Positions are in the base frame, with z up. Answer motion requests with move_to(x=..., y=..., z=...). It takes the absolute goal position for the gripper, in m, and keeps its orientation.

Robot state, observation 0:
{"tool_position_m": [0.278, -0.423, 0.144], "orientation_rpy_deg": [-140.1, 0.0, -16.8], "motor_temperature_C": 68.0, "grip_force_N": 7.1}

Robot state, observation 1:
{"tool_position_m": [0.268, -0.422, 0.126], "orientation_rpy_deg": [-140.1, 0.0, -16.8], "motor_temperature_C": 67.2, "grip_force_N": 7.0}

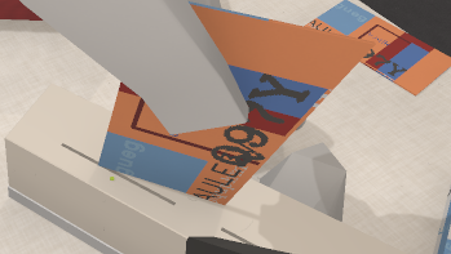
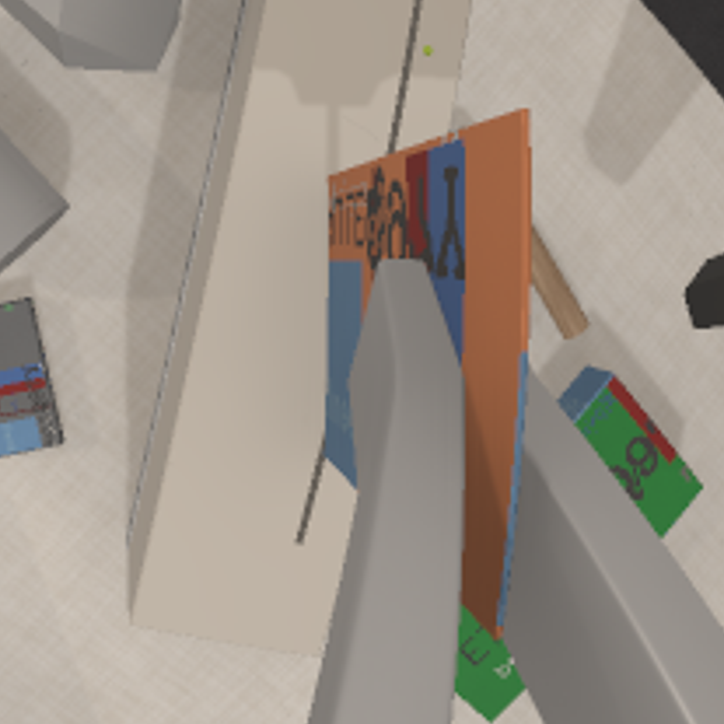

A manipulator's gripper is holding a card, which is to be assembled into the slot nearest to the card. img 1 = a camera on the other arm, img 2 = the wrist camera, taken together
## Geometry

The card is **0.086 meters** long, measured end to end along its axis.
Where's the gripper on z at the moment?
0.126 m
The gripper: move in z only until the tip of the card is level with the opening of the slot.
move_to(x=0.268, y=-0.422, z=0.126)
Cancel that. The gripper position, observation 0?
[0.278, -0.423, 0.144]
